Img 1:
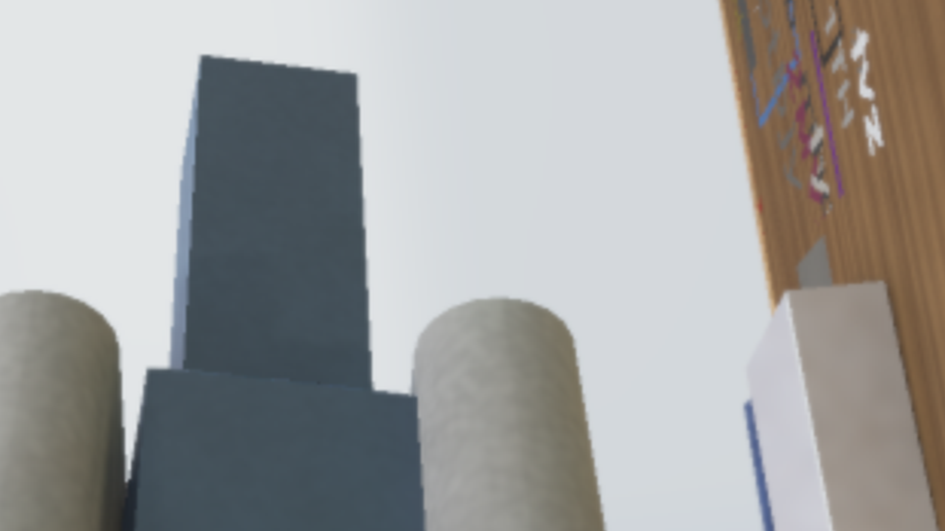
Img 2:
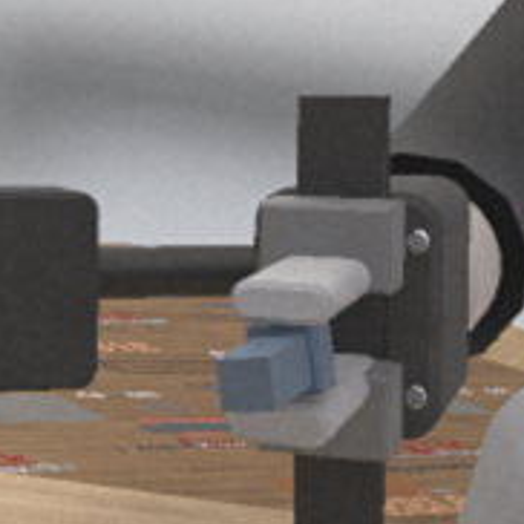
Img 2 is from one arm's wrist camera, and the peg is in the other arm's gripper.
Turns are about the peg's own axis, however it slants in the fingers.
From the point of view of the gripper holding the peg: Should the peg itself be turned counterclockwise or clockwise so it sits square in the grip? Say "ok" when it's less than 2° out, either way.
counterclockwise
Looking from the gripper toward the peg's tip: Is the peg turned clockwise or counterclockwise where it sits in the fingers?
clockwise
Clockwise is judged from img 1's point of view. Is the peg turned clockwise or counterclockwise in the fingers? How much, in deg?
8° clockwise
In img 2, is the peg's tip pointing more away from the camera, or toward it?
toward
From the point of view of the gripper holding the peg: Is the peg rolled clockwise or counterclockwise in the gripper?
clockwise
